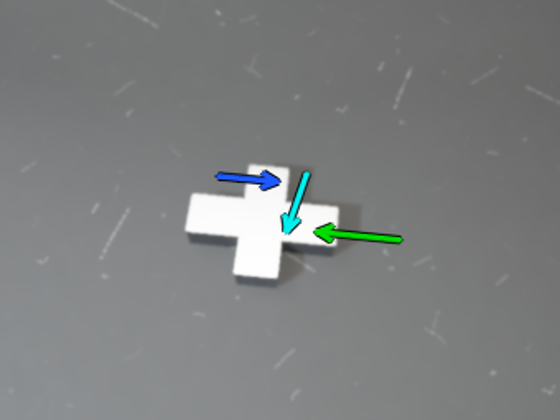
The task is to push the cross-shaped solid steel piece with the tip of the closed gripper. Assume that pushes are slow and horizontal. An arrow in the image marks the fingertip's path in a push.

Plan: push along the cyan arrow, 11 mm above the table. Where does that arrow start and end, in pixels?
From (306, 174) to (286, 230)

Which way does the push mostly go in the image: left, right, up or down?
down

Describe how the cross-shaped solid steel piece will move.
It slides, and turns clockwise by about 15° (seen from above).
